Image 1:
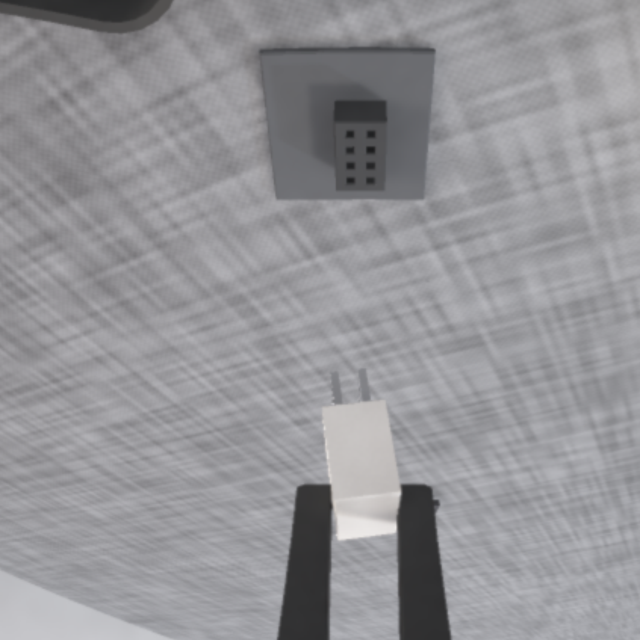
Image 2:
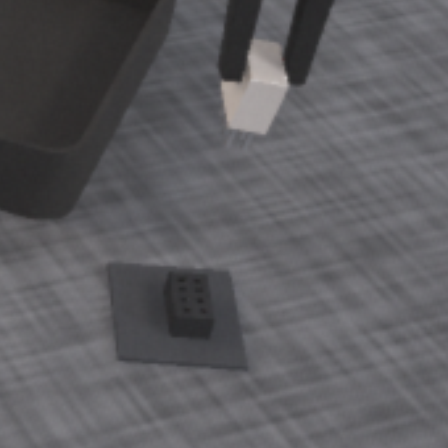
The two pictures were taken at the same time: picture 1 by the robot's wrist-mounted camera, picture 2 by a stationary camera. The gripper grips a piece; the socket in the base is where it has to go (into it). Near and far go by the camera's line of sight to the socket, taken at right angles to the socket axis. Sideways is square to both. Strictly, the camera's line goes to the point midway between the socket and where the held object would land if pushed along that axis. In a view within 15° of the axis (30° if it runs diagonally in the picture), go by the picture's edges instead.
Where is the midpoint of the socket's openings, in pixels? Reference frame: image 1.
[360, 158]
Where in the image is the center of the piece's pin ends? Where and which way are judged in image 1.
[348, 392]
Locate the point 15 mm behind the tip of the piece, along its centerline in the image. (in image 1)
[358, 463]
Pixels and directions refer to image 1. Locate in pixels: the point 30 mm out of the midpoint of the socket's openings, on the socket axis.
[359, 246]
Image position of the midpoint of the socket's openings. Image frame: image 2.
[191, 294]
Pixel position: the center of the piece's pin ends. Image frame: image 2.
[232, 131]
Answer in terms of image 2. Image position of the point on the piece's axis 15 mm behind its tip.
[251, 90]
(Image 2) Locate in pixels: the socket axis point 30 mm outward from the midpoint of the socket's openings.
[212, 221]
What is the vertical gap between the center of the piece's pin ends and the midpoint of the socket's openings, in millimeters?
65.9
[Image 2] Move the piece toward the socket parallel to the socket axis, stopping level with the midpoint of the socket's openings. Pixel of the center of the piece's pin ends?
[186, 298]
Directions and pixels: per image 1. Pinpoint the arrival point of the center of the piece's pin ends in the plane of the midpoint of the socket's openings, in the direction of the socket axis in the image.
[352, 165]
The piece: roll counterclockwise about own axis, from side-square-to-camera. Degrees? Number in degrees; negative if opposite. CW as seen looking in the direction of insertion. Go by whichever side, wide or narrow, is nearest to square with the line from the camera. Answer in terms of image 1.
-3
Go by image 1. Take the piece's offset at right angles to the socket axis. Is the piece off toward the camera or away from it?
away
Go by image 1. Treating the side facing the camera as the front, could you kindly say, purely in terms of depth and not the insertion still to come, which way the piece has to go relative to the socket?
Toward the front
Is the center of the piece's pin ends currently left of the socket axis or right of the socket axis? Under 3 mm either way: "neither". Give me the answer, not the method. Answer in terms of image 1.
neither
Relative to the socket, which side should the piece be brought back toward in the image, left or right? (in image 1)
Right
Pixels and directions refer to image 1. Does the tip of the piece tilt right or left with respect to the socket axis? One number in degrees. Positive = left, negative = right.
8
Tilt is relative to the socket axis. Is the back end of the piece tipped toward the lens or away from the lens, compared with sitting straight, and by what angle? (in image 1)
Away from the lens, 2°
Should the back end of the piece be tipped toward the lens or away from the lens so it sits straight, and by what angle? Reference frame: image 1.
Toward the lens, 2°
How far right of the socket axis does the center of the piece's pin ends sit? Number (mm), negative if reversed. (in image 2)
-1.4
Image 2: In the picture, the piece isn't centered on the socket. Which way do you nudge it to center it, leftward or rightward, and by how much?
Rightward, 1.4 mm
